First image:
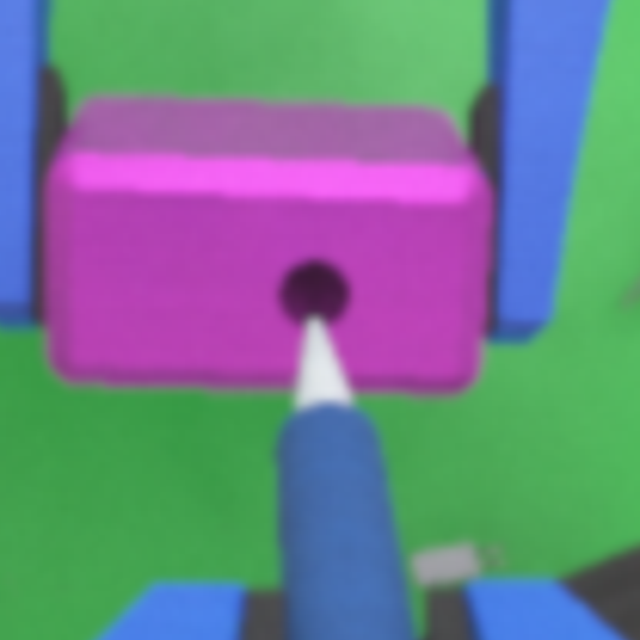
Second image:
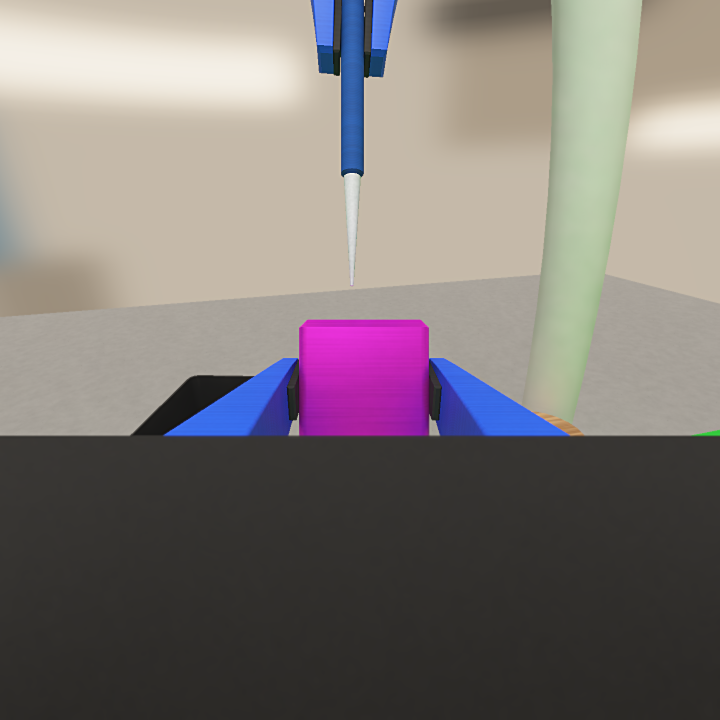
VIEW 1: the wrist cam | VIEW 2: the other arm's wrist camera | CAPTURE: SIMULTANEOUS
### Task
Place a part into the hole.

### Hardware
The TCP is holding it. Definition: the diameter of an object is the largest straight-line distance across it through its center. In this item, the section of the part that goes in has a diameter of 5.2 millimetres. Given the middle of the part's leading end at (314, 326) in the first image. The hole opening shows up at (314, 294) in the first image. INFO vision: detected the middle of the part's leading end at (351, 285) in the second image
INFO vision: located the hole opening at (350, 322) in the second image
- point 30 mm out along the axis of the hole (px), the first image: (326, 390)
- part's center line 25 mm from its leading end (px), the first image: (324, 412)
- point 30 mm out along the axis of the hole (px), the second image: (350, 224)
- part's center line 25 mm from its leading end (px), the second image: (352, 204)
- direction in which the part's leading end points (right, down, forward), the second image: [0.00, 1.00, 0.00]
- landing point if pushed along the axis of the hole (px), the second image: (351, 322)
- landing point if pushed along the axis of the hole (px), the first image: (310, 293)
